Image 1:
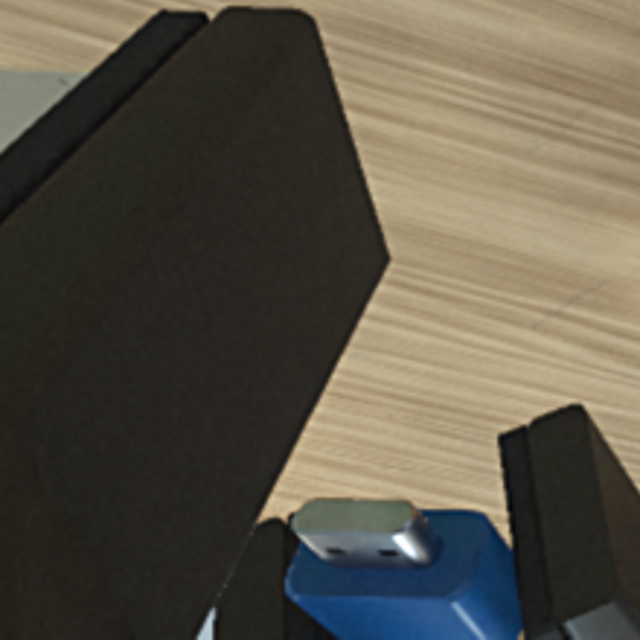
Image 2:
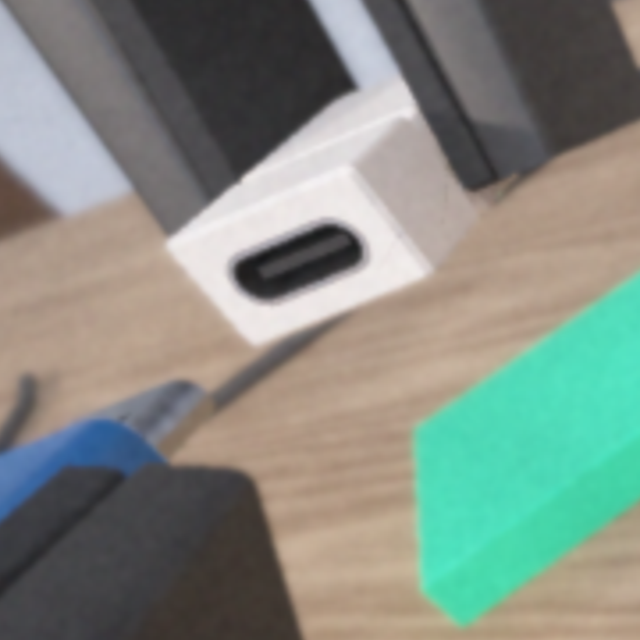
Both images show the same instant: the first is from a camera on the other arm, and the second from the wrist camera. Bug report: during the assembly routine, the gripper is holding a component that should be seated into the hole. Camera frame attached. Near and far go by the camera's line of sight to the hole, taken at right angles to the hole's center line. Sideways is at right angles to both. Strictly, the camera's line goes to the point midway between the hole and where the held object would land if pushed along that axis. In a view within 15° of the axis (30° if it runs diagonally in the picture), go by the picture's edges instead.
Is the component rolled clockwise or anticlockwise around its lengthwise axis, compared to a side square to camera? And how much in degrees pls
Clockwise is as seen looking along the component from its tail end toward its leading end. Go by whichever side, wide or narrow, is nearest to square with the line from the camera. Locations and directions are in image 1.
34.7° clockwise

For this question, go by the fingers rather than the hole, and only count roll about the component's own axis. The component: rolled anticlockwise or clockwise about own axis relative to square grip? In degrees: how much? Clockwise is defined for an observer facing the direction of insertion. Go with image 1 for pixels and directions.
25.4° anticlockwise

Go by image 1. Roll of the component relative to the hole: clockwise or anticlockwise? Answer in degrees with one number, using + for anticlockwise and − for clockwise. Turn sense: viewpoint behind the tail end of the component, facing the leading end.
0.0

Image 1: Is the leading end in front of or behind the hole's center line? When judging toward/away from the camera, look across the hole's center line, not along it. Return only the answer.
In front

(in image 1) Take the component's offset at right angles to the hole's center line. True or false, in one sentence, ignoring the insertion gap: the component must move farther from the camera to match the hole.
True, it must move farther from the camera.
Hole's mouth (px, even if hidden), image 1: (177, 365)
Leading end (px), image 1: (353, 515)
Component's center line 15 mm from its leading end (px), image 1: (421, 587)
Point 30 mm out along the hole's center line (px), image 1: (359, 547)
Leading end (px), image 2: (143, 416)
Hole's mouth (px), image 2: (298, 262)
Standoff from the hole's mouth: 20 mm
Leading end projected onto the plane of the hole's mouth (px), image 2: (332, 228)
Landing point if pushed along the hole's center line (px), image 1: (228, 385)

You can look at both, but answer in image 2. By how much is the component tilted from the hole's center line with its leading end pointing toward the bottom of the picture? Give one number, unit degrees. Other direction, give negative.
0.0

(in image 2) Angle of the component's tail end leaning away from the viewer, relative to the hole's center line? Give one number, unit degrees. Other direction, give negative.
0.0

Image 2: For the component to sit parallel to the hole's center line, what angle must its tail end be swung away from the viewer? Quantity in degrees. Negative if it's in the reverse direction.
0.0
